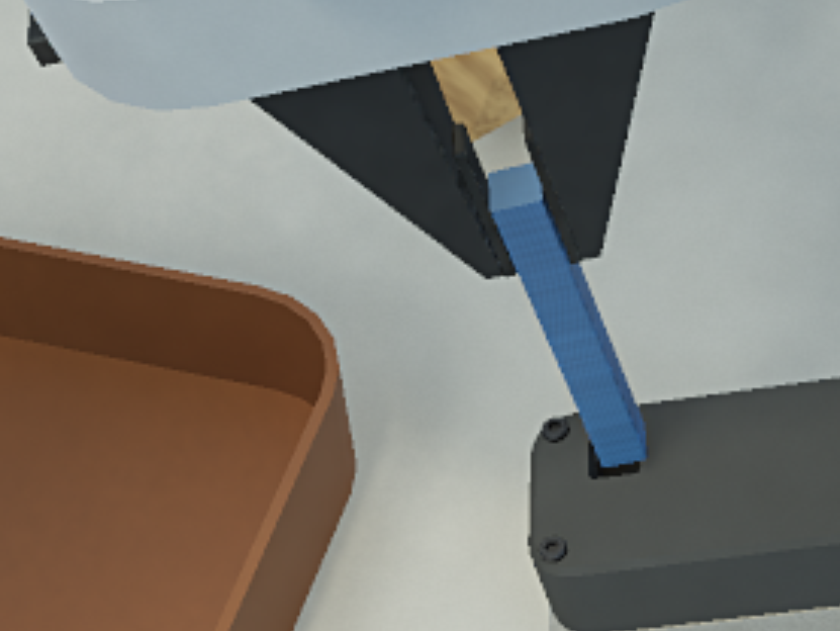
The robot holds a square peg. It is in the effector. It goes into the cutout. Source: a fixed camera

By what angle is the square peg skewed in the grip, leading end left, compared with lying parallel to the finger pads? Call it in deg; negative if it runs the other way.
-2
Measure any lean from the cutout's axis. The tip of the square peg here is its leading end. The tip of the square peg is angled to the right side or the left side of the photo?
It is angled to the right side.
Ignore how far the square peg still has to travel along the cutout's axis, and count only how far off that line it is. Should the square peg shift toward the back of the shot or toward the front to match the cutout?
Toward the back
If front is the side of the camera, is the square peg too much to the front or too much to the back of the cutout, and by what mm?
Too much to the front, 2 mm.
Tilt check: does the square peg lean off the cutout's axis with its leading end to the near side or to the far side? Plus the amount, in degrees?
Far side, 2°
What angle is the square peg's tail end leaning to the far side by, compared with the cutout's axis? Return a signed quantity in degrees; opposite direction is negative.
-2
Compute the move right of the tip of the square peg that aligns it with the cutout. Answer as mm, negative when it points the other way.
-2
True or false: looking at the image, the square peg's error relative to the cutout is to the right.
True
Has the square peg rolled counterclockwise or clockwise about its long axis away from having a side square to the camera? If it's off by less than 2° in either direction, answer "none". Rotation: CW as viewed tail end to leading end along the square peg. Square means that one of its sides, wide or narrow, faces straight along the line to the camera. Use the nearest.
Clockwise
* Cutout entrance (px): (614, 455)
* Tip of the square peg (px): (623, 444)
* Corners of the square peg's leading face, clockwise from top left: (599, 431), (644, 421), (647, 458), (602, 468)
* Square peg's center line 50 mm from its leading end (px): (555, 282)
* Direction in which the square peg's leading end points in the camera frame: [0.24, 0.52, 0.82]
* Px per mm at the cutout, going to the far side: 3.9
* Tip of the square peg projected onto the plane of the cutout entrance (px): (628, 460)
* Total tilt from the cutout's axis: 4°
